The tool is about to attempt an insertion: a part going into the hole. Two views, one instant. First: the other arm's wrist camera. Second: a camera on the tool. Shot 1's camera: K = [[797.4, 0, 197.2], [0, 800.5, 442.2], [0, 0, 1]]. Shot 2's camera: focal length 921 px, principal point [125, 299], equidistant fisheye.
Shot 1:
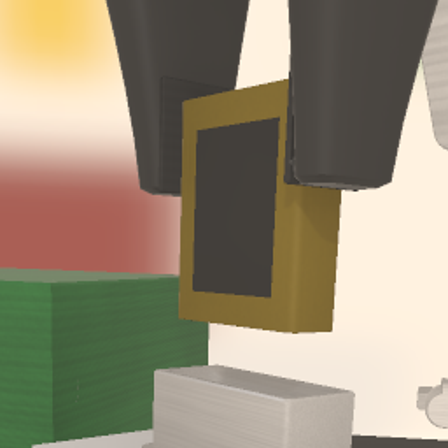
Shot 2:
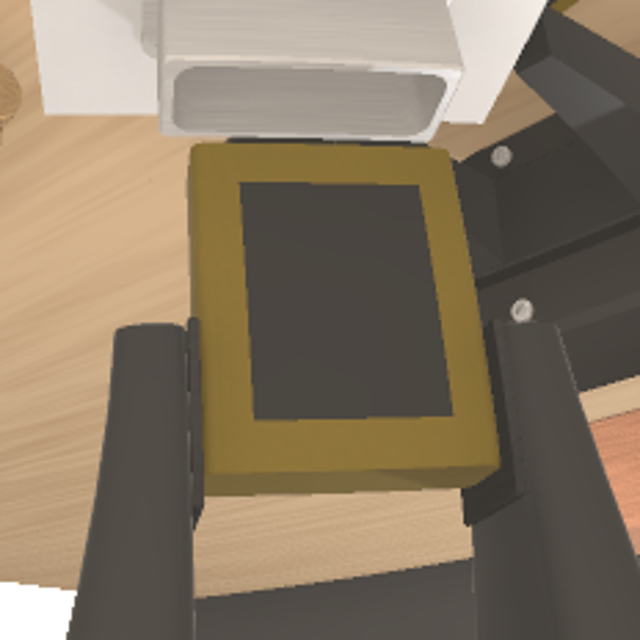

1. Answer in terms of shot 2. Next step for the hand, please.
It's lined up and straight, so slide it straight in.
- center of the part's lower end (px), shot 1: [250, 324]
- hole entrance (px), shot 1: [248, 379]
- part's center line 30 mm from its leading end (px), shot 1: [258, 134]
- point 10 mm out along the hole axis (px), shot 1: [250, 320]
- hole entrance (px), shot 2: [309, 102]
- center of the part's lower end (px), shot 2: [317, 168]
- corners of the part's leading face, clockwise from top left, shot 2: [190, 142], [452, 148], [428, 193], [185, 190]
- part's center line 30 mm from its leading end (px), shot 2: [344, 424]
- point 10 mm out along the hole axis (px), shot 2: [318, 173]
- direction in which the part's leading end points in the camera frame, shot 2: [0.00, -0.91, 0.42]
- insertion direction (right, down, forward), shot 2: [0.00, -0.91, 0.42]
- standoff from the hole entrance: 9 mm
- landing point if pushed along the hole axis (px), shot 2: [309, 102]
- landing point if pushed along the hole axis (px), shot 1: [248, 379]
